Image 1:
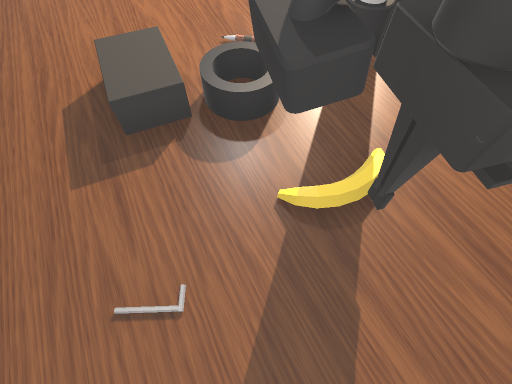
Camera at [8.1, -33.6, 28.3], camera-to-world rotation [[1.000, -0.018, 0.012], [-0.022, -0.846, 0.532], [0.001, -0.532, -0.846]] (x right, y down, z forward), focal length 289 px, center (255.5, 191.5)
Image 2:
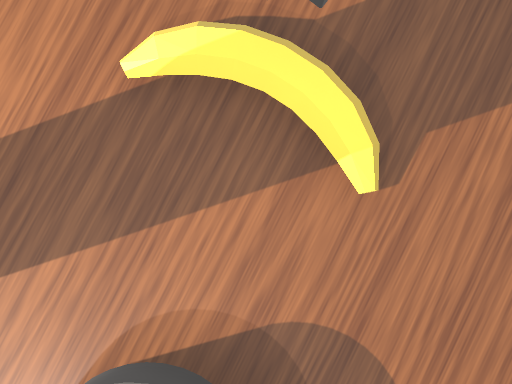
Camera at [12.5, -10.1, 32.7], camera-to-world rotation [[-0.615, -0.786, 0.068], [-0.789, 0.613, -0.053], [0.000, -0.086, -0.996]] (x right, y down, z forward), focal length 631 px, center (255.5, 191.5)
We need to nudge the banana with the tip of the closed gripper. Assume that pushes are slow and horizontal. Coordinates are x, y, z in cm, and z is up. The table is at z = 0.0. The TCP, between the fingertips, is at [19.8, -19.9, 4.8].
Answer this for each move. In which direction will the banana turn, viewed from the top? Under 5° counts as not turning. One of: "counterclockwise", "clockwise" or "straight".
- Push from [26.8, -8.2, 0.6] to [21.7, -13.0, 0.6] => straight
